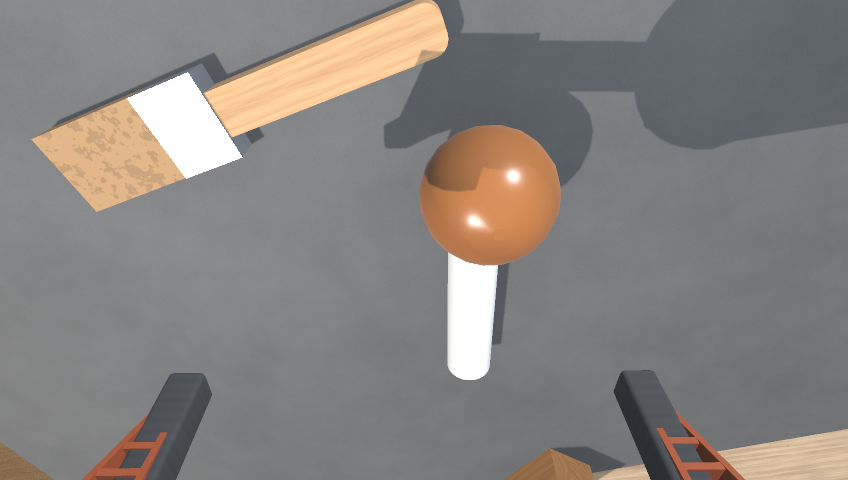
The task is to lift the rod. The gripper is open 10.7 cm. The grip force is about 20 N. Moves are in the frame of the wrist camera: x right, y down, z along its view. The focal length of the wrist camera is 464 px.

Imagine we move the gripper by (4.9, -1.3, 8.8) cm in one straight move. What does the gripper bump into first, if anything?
Nothing

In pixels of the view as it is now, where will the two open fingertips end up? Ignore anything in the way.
(408, 294) and (643, 294)

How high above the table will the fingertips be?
2.3 cm
